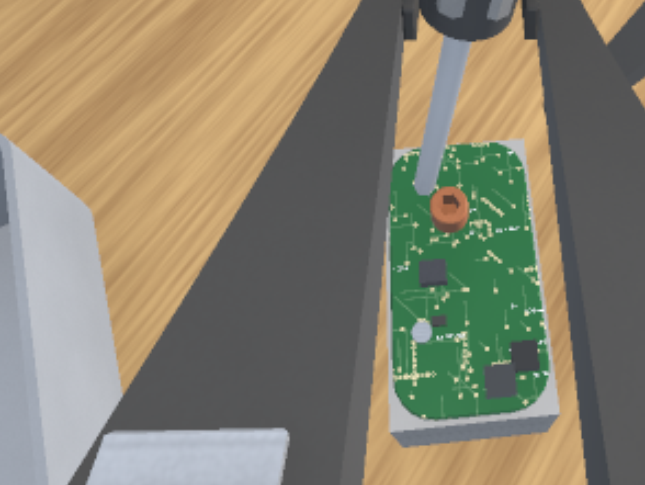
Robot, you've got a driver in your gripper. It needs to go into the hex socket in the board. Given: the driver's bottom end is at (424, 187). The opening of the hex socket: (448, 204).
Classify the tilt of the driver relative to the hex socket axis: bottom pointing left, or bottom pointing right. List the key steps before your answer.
Bottom at (424, 187)
50 mm back along its center line: (446, 88)
If it were straight, that would be at (411, 104)
The difference has a component of 36.5 px right
At about 4.5 px/mm, that's 36.5 / 4.5 = 8.1 mm
Its tail end leans asin(8.1 / 50) = 9° that way, so its bottom points left
Final answer: Left
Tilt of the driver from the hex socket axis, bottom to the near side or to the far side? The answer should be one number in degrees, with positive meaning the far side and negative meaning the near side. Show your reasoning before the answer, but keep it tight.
Bottom at (424, 187)
50 mm back along its center line: (446, 88)
If it were straight, that would be at (411, 104)
The difference has a component of 13.2 px to the far side
At about 4.01 px/mm, that's 13.2 / 4.01 = 3.3 mm
Its tail end leans asin(3.3 / 50) = 4° that way, so its bottom points to the near side
Final answer: -4
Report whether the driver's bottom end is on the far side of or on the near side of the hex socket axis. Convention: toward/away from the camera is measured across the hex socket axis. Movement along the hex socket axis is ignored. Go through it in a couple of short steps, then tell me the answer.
Bottom at (424, 187), hex socket at (448, 204)
Gap along the axis ≈ 2.4 mm
Pushed straight in, it lands at (424, 190)
Its miss has a component of 17.5 px to the far side
Scale that way ≈ 3.52 px/mm
Offset = 17.5 / 3.52 = 5.0 mm
Final answer: Far side
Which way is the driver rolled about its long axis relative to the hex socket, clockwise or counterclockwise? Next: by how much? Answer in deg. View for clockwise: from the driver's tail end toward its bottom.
9 degrees clockwise
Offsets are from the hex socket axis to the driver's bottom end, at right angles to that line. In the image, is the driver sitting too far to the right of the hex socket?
No
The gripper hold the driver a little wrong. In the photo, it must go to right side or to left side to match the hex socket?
Right side
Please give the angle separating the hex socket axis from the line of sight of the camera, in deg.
20
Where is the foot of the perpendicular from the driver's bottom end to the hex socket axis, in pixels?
(448, 201)
